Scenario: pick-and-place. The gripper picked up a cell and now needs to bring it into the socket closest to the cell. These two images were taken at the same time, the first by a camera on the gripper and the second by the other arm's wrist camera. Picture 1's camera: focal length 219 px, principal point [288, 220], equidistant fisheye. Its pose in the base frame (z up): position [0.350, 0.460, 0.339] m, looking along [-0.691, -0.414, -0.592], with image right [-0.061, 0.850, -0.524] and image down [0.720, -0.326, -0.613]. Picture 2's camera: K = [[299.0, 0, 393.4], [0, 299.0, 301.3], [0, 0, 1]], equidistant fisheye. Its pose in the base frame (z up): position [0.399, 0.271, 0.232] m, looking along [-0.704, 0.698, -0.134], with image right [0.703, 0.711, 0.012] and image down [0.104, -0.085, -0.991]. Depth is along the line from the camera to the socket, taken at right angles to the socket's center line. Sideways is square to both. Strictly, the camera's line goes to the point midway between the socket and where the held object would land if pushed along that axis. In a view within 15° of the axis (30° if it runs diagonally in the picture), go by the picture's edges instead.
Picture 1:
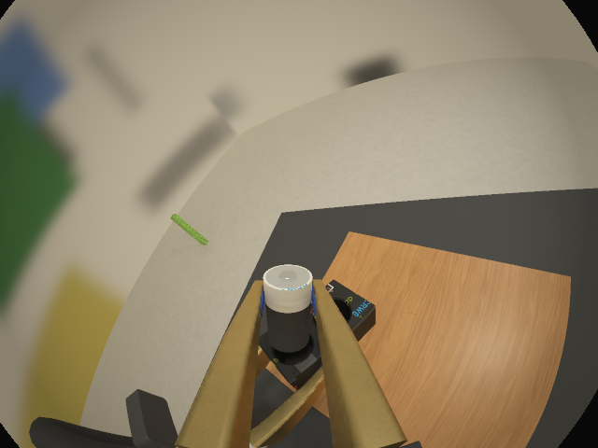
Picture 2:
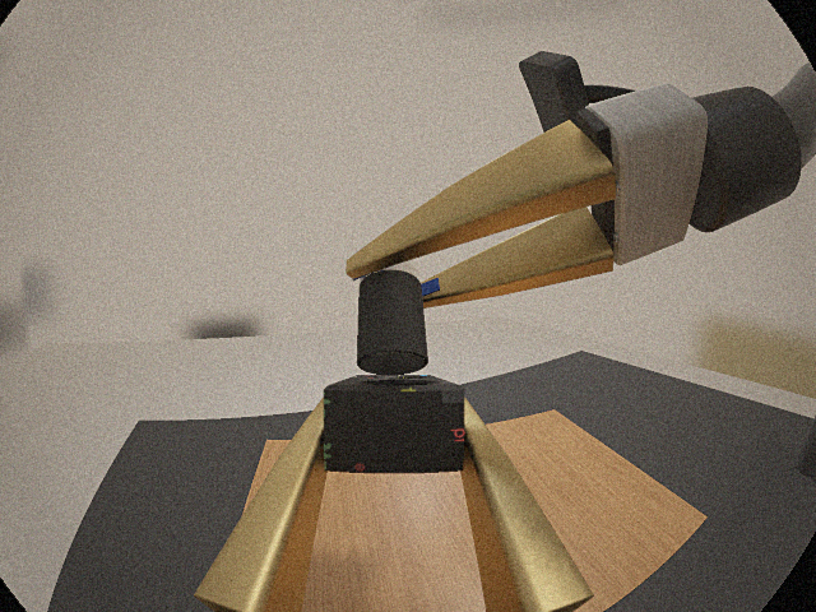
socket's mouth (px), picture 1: [292, 345]
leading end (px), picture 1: [288, 337]
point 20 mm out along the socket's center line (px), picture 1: [285, 334]
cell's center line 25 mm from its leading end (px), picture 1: [288, 315]
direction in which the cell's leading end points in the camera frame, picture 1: [0.01, 0.96, 0.29]
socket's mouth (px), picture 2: [400, 382]
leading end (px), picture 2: [392, 364]
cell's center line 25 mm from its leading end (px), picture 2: [391, 317]
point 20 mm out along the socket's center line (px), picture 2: [400, 338]
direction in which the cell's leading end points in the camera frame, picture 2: [0.03, 0.84, -0.53]
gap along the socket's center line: 8.0 mm
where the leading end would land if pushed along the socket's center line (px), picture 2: [392, 382]
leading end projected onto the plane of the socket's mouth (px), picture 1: [291, 341]
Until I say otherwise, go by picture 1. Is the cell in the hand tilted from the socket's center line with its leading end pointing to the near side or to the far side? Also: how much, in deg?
5° to the near side
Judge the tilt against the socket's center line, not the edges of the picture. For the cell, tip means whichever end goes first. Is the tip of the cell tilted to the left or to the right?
The tip is tilted to the left.
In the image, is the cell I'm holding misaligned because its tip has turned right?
No
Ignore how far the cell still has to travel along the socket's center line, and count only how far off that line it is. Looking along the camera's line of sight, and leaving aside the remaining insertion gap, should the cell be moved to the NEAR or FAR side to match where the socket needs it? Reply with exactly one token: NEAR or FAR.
NEAR
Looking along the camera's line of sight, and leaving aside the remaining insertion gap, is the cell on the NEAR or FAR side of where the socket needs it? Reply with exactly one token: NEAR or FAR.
FAR
